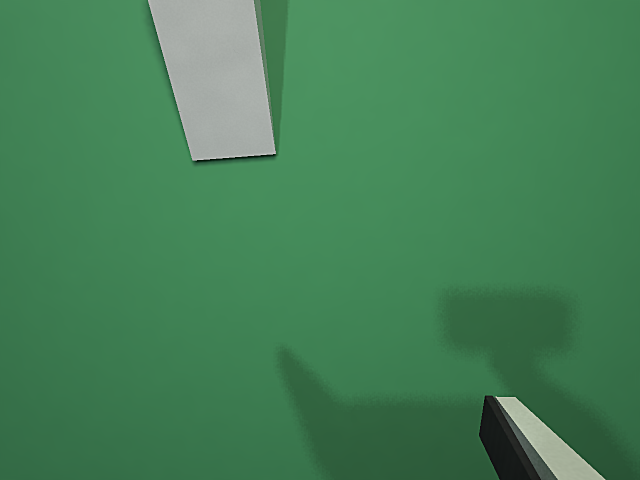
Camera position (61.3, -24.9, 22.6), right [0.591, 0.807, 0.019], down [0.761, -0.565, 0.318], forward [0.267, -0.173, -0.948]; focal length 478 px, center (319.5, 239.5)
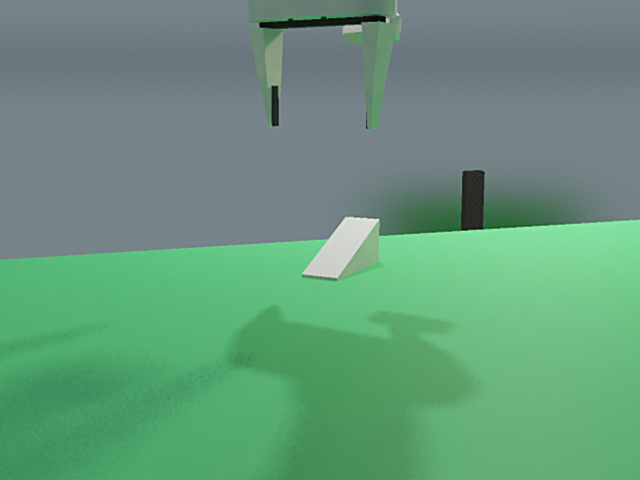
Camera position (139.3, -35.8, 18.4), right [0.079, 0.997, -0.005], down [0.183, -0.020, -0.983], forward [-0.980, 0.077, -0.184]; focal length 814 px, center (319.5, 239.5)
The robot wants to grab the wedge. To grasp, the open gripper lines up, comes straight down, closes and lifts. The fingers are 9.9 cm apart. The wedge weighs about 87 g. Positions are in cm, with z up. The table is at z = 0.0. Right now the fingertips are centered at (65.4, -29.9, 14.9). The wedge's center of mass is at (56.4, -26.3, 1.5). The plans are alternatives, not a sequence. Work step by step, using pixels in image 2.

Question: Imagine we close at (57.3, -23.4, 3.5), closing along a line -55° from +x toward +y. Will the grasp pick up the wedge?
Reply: Open fingertips: (341, 240) and (411, 229)
Their height above the table: 3.5 cm
Way in: clear.
Between the pads: nothing. They close 0.6 cm to the side of it.
Answer: No.

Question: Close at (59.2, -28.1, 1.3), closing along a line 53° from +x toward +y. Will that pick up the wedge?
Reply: Open fingertips: (293, 254) and (376, 264)
Their height above the table: 1.3 cm
Way in: clear.
The fingers overlap it by 0.6 cm from their tips.
Width at the pads: 3.9 cm
Once gripped, the pads press on it about 5° from head-on.
Weight: about 87 g
Center of mass: (348, 251), 3.3 cm horizontally from the middle of where it's gripped
The pads can hold that.
Answer: Yes.

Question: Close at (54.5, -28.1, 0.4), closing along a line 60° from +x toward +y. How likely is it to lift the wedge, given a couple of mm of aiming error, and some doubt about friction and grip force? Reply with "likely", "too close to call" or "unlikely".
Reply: Open fingertips: (288, 255) and (372, 262)
Their height above the table: 0.4 cm
Way in: clear.
The fingers overlap it by 3.3 cm from their tips.
Width at the pads: 3.9 cm
Once gripped, the pads press on it about 5° from head-on.
Weight: about 87 g
Center of mass: (348, 251), 0.8 cm horizontally from the middle of where it's gripped
The pads can hold that.
Answer: likely

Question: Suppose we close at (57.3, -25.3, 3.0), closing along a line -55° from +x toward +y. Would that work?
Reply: Open fingertips: (322, 245) and (393, 233)
Their height above the table: 3.0 cm
Way in: clear.
The fingers overlap it by 1.1 cm from their tips.
They meet a corner or a slope.
That's too steep for friction to hold.
Answer: No.

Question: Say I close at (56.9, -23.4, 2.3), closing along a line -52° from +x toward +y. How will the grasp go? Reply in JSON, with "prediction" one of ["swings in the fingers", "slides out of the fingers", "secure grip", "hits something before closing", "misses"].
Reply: Open fingertips: (342, 251) and (407, 238)
Their height above the table: 2.3 cm
Way in: clear.
The fingers overlap it by 1.0 cm from their tips.
They meet a corner or a slope.
That's too steep for friction to hold.
Answer: {"prediction": "slides out of the fingers"}

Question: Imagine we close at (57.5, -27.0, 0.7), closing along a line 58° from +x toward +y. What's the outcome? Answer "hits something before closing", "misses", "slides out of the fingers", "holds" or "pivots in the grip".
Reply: Open fingertips: (300, 257) and (387, 266)
Their height above the table: 0.7 cm
Way in: clear.
The fingers overlap it by 2.0 cm from their tips.
Width at the pads: 3.8 cm
Once gripped, the pads press on it head-on.
Weight: about 87 g
Center of mass: (348, 251), 1.3 cm horizontally from the middle of where it's gripped
The pads can hold that.
Answer: holds

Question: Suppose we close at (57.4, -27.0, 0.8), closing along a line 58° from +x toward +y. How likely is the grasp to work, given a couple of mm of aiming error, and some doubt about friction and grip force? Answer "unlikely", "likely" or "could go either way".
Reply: Open fingertips: (300, 256) and (387, 265)
Their height above the table: 0.8 cm
Way in: clear.
The fingers overlap it by 2.0 cm from their tips.
Width at the pads: 3.8 cm
Once gripped, the pads press on it head-on.
Weight: about 87 g
Center of mass: (348, 251), 1.2 cm horizontally from the middle of where it's gripped
The pads can hold that.
Answer: likely

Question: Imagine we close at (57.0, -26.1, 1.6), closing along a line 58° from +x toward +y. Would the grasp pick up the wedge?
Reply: Open fingertips: (308, 248) and (395, 256)
Their height above the table: 1.6 cm
Way in: clear.
The fingers overlap it by 1.5 cm from their tips.
Width at the pads: 3.8 cm
Once gripped, the pads press on it head-on.
Weight: about 87 g
Center of mass: (348, 251), 0.4 cm horizontally from the middle of where it's gripped
The pads can hold that.
Answer: Yes.
